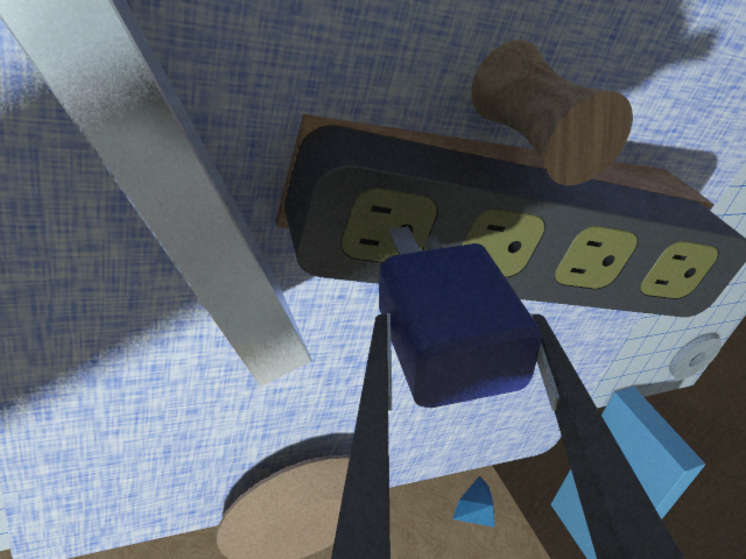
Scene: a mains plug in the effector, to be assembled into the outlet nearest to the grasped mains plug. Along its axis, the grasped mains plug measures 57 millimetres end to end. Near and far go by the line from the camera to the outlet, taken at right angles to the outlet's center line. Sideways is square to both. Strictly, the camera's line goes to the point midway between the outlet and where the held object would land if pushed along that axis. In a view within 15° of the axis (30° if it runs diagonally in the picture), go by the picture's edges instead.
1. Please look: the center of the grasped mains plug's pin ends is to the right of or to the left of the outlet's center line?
right

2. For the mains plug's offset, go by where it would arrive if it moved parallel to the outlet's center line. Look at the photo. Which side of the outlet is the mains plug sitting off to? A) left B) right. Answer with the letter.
B

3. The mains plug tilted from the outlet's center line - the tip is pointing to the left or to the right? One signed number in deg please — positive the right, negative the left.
0

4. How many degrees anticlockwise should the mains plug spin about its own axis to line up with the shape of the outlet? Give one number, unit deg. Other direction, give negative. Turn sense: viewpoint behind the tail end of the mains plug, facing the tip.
-19

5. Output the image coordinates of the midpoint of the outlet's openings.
(389, 228)

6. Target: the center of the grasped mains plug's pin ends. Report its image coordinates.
(412, 243)

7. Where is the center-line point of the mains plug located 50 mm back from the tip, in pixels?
(469, 352)

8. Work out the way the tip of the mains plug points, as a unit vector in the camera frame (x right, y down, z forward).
[-0.24, -0.60, 0.76]

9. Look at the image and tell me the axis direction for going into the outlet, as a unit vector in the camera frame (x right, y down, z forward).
[-0.24, -0.60, 0.76]

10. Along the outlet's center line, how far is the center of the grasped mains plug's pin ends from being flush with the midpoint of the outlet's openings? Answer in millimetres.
10.2 mm

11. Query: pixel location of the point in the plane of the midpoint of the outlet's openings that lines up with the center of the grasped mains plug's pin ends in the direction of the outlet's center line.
(403, 226)
